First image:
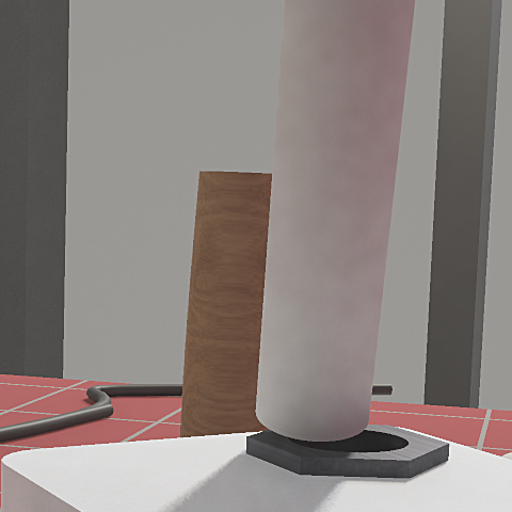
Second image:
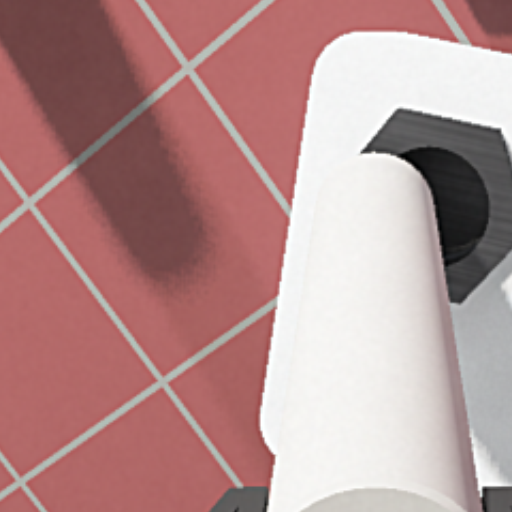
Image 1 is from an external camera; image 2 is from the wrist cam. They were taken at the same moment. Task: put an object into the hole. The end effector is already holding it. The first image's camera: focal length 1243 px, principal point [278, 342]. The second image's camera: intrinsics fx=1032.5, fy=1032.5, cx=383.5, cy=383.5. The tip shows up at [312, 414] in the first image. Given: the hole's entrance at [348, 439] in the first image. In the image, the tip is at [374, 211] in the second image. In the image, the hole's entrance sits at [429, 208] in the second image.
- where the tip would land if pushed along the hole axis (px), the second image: [378, 208]
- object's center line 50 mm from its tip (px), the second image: [374, 329]
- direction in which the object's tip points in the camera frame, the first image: [-0.07, 0.92, 0.39]
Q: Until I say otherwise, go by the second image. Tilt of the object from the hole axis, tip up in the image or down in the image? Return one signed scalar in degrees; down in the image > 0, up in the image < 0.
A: -9
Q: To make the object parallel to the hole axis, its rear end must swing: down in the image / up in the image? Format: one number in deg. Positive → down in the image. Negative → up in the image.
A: -9
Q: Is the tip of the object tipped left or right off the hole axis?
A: left
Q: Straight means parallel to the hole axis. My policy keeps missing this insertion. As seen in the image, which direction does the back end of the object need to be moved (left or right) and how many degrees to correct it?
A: Left, 13 degrees
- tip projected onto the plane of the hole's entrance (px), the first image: [311, 431]
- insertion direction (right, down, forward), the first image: [-0.04, 0.99, 0.12]
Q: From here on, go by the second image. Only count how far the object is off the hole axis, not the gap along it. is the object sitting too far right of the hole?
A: no
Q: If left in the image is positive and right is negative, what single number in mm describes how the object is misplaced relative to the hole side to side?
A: +9.4 mm
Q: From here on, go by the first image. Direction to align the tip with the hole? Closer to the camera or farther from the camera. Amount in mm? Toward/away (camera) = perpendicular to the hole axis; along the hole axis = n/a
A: closer, 6.4 mm
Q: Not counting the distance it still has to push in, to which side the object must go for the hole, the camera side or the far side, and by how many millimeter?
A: To the camera side, 6.4 mm.
